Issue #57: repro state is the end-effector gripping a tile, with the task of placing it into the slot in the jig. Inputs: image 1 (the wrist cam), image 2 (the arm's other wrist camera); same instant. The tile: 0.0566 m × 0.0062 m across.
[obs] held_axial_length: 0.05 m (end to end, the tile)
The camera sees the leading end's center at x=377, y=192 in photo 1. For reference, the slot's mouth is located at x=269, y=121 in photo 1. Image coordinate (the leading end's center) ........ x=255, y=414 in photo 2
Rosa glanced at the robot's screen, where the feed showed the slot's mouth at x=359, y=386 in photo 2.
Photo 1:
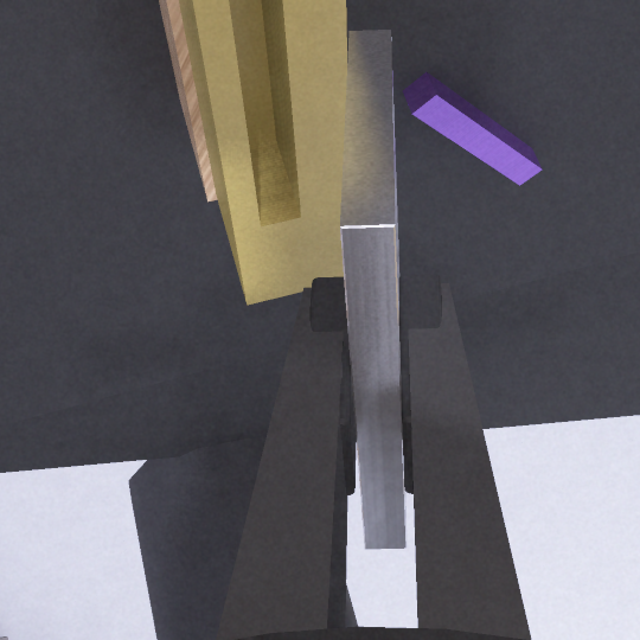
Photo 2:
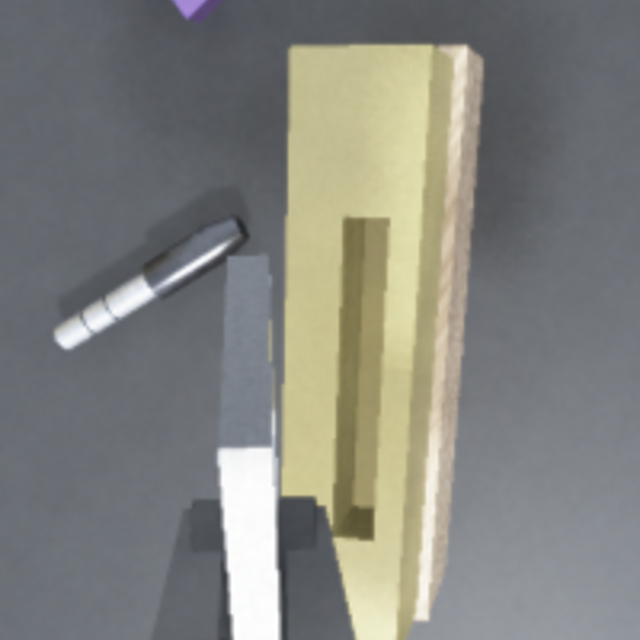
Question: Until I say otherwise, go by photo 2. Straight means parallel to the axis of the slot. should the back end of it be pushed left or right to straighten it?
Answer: left
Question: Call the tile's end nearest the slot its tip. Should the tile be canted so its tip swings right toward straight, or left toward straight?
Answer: Right
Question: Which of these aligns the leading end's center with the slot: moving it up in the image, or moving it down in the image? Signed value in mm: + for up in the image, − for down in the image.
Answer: 1
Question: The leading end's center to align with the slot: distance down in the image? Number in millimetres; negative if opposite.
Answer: -1
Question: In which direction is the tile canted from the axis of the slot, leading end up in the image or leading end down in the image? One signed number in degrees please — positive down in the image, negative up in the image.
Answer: -19.8
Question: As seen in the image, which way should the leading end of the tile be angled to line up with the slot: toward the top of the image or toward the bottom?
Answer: bottom
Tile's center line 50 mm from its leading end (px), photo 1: x=377, y=406
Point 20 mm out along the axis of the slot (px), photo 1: x=298, y=212
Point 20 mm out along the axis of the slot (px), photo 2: x=334, y=410
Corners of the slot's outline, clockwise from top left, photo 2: x=343, y=216, x=390, y=217, x=373, y=541, x=331, y=537
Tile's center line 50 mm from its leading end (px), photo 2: x=255, y=624
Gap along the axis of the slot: 21 mm
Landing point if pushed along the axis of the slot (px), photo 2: x=288, y=390
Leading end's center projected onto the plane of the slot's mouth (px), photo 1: x=343, y=99
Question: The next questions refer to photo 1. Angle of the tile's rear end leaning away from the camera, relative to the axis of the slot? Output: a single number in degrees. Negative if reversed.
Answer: -22.8
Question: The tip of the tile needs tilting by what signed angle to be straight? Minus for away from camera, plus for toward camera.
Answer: +22.8°
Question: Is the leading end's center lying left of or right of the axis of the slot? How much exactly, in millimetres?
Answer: Right, 13 mm
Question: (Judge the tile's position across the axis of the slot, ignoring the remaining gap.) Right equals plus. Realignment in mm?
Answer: -13 mm
